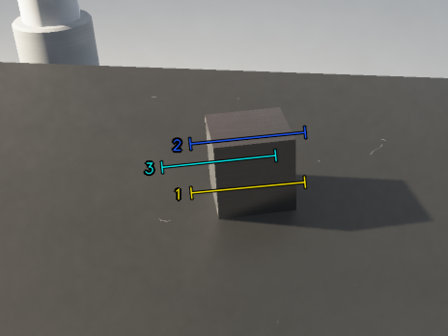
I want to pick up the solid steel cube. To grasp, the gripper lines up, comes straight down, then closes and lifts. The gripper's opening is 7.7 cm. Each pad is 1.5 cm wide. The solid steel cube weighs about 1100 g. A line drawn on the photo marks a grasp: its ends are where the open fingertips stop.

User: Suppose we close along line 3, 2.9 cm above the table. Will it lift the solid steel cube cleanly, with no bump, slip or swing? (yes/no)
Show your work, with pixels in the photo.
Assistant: Open fingertips: [162, 167] and [275, 155]
Way in: a finger hits the solid steel cube at [282, 128].
Answer: no
